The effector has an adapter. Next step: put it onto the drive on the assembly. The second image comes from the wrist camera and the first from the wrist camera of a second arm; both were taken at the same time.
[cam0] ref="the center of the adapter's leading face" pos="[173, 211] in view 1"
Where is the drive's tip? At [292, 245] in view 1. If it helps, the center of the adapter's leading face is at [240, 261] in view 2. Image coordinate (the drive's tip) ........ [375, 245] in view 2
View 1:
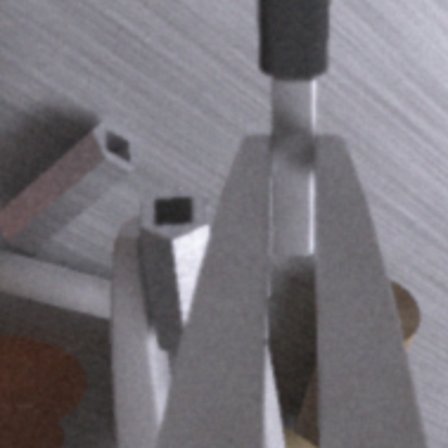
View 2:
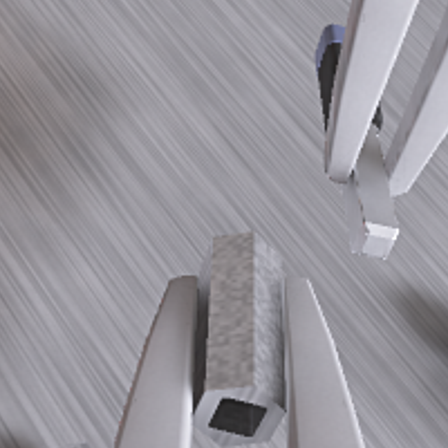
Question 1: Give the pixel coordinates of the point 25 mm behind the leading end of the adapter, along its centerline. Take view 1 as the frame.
[184, 302]
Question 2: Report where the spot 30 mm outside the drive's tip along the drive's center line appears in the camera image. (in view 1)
[292, 356]
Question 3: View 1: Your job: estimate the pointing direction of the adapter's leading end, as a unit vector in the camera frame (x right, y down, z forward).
[0.00, -0.70, -0.71]
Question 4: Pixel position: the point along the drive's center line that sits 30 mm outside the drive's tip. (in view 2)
[398, 372]
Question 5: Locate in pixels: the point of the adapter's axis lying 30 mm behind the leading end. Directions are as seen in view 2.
[238, 393]
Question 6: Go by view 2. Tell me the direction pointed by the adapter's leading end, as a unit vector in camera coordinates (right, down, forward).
[0.02, -0.68, 0.73]
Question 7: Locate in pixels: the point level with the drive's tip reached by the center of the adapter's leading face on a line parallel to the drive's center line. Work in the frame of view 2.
[240, 259]
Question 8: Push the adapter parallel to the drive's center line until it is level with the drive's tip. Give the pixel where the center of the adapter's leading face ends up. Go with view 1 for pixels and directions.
[173, 209]
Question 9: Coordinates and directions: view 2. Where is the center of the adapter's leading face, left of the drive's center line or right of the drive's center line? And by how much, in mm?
left, 22.3 mm
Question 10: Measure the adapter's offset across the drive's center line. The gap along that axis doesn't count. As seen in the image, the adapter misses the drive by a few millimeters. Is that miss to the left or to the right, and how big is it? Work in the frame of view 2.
To the left, 22.3 mm
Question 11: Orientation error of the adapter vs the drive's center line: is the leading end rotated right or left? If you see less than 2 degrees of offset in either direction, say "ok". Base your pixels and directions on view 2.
ok
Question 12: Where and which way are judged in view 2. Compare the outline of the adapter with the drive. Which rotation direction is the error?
Clockwise
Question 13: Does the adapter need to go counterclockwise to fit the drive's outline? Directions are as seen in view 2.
Yes
